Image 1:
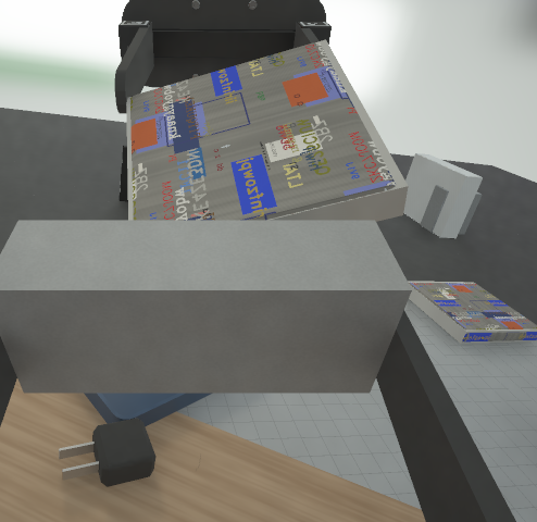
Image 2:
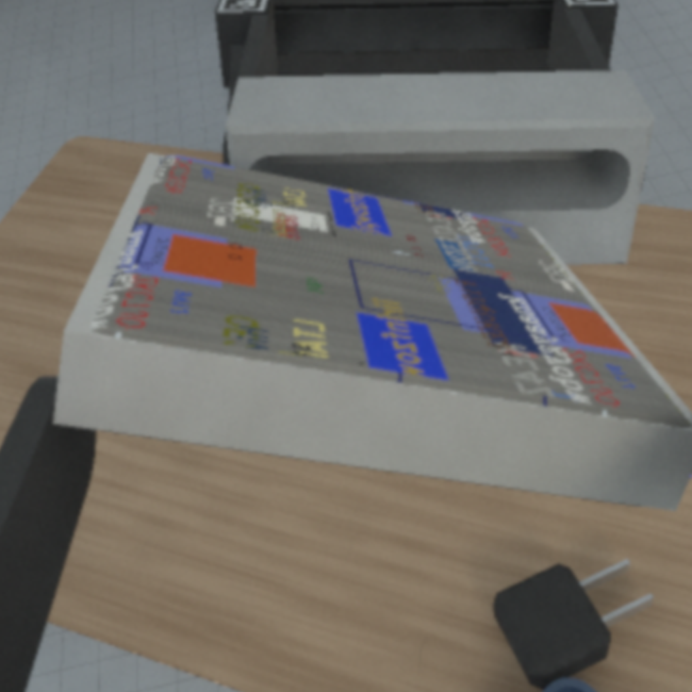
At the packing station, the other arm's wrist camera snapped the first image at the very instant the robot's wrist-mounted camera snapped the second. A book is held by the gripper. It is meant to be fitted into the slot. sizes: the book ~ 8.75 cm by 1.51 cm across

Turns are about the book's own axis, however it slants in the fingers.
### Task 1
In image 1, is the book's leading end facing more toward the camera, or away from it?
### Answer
toward
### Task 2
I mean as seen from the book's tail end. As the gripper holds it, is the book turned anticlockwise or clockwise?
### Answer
clockwise
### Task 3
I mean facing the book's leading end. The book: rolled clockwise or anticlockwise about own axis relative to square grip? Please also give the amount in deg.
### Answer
anticlockwise, 14°
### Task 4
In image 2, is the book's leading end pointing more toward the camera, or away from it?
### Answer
away
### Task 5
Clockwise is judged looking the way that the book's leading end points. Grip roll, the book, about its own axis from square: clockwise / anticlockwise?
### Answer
clockwise
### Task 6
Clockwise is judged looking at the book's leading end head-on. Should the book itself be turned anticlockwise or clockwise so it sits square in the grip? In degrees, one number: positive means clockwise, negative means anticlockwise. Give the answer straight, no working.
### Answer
14
